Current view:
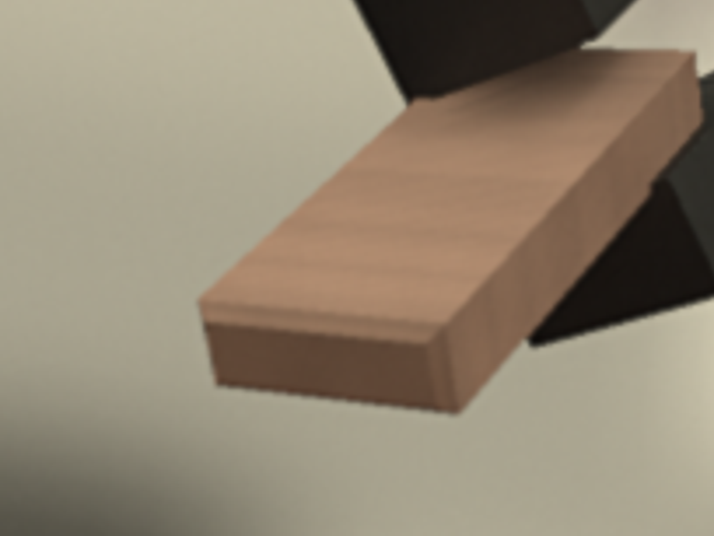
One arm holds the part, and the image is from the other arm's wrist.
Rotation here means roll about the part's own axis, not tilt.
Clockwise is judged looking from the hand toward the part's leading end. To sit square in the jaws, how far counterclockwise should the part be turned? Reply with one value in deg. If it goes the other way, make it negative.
-21
